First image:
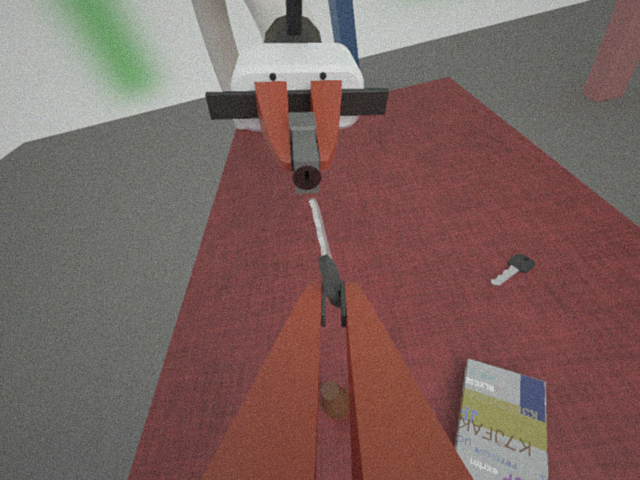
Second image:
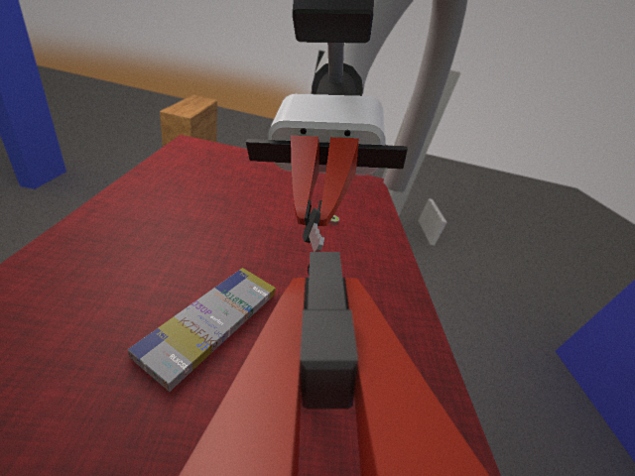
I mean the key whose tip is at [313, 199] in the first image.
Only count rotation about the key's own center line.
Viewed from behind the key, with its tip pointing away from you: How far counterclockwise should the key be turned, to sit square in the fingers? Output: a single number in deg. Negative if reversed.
-19
